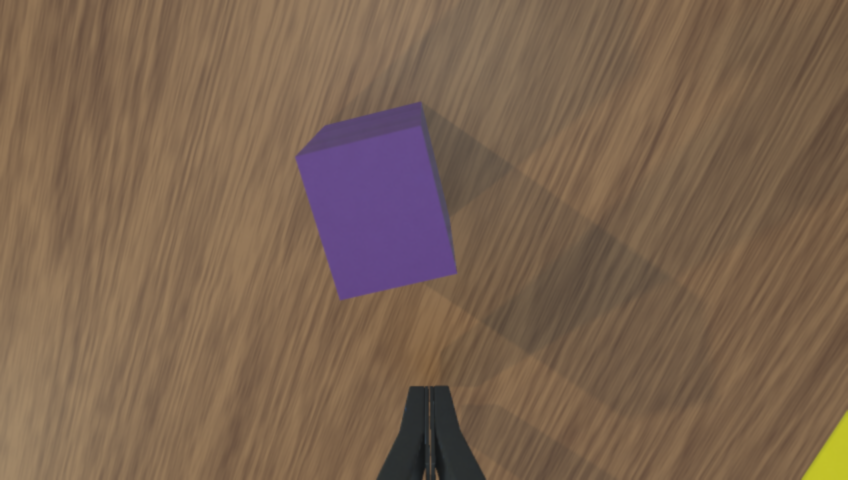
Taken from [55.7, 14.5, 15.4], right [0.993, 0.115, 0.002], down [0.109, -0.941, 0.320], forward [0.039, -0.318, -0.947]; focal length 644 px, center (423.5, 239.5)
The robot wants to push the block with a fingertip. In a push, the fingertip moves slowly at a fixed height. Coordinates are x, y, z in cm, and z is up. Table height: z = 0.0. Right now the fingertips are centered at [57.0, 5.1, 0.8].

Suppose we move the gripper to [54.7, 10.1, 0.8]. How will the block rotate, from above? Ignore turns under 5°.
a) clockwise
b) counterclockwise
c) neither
a

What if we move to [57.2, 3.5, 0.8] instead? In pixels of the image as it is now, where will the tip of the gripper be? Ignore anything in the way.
[430, 456]

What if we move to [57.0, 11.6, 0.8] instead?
[462, 163]

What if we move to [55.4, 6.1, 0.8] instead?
[370, 363]
